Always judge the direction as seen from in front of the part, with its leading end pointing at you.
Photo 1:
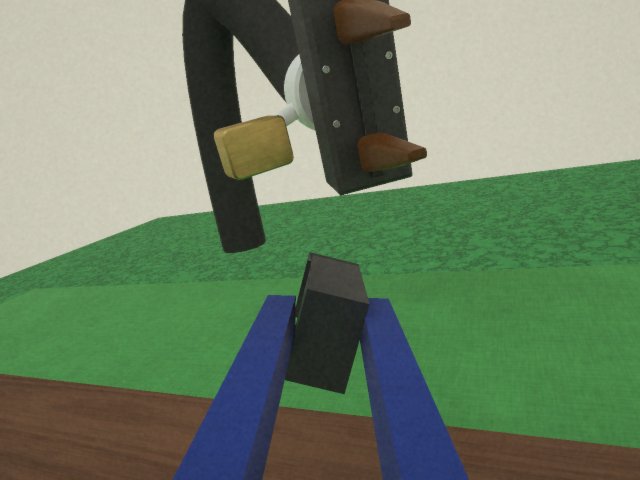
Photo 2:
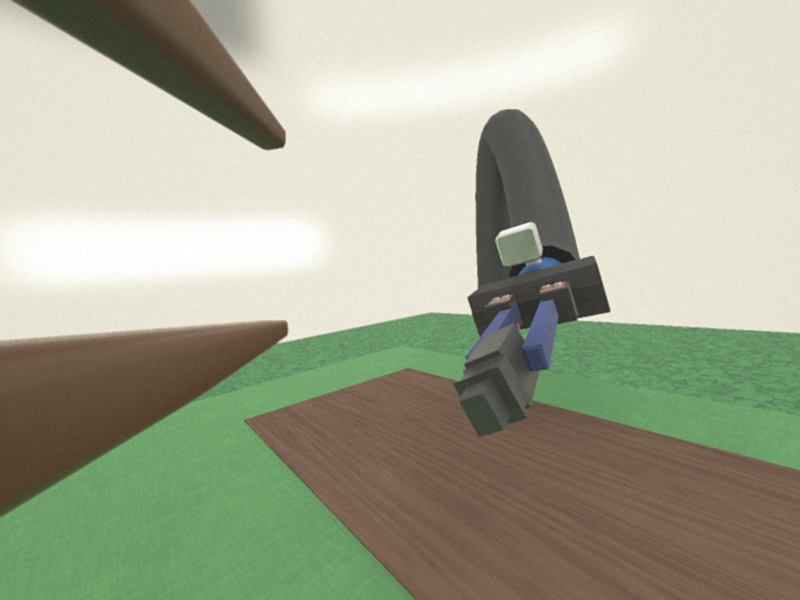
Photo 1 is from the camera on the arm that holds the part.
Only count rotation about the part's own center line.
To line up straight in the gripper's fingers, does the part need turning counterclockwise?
No
